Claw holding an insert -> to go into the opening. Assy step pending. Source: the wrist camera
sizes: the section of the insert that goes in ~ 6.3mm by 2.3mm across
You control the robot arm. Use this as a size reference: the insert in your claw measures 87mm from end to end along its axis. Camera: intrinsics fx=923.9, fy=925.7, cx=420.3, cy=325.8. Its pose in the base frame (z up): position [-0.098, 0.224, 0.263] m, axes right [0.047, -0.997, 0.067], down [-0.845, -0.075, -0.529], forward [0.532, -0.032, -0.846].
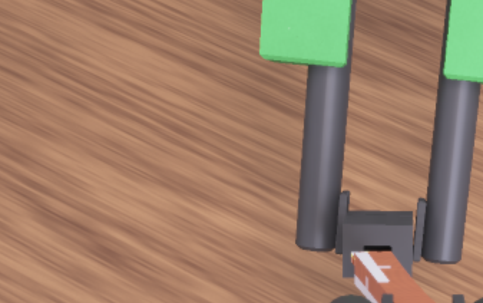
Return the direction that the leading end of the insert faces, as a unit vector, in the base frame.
[0.71, 0.20, -0.67]
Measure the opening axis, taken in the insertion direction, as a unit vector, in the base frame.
[0.74, 0.00, -0.67]
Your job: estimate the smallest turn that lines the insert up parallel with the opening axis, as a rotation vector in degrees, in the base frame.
[-8, -1, -9]
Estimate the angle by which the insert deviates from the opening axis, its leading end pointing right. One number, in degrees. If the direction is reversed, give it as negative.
-12
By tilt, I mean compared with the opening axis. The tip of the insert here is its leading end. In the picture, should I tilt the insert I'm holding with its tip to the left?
No
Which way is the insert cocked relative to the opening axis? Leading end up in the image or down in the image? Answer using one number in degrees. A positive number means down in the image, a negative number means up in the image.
0
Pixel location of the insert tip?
(363, 255)
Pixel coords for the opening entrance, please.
(377, 251)
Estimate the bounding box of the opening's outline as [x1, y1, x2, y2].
[363, 245, 391, 258]
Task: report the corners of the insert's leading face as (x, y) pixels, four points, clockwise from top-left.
(350, 251), (376, 250), (376, 260), (350, 260)
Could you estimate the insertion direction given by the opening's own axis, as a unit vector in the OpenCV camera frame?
[-0.01, -0.27, 0.96]
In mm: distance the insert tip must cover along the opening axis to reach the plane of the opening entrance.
Can't tell exactly when looking along the axis: about 0 to 25 mm. A side view would help.
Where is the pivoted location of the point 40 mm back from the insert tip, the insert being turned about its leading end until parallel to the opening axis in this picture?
(353, 294)
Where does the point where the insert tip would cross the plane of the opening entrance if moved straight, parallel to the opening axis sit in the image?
(364, 252)
